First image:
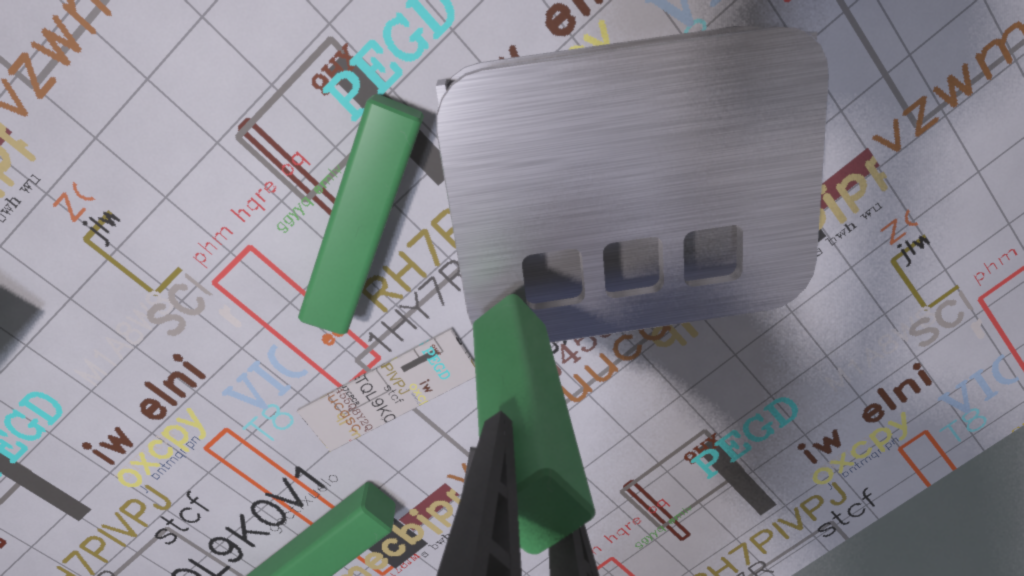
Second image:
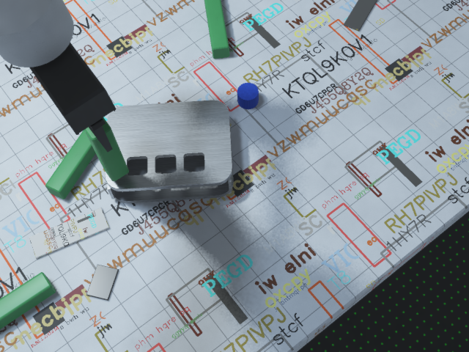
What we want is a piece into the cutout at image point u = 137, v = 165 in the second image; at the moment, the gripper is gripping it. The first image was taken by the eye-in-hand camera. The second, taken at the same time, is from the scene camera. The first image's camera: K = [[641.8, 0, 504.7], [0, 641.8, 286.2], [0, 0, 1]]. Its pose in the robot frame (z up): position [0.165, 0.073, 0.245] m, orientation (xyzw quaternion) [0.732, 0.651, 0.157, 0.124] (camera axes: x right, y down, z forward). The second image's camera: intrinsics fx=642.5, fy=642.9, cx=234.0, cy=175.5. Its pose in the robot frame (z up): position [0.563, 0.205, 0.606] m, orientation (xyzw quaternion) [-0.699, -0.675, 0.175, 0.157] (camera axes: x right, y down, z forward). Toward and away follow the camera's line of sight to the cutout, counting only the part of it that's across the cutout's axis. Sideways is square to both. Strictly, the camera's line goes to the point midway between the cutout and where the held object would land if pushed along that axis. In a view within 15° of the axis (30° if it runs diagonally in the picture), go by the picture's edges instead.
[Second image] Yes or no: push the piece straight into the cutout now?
No. Swing the piece's back end 2 degrees away from the camera, pivoting on its tip. Twist it 32 degrees clockwise, as seen from its back end. Shift the piece 20.5 mm right and 3.1 mm away from the camera. Then push it straight in.
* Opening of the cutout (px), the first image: (553, 279)
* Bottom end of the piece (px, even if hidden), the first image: (509, 325)
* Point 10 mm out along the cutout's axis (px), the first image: (557, 290)
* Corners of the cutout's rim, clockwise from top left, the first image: (520, 256), (581, 247), (586, 302), (527, 311)
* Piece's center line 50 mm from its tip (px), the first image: (523, 411)
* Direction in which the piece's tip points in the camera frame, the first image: [-0.07, -0.42, 0.90]
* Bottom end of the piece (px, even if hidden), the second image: (116, 170)
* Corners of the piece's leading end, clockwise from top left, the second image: (104, 168), (119, 159), (128, 172), (113, 181)
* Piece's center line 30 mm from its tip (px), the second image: (110, 156)
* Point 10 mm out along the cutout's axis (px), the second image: (135, 161)
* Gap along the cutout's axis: 11.4 mm
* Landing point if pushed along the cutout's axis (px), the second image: (118, 175)
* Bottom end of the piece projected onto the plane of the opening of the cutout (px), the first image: (506, 311)
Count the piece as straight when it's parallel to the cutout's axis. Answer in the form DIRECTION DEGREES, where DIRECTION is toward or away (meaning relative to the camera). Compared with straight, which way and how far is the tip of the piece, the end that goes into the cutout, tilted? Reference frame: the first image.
toward 2
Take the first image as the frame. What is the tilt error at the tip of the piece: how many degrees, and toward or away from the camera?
2° toward the camera
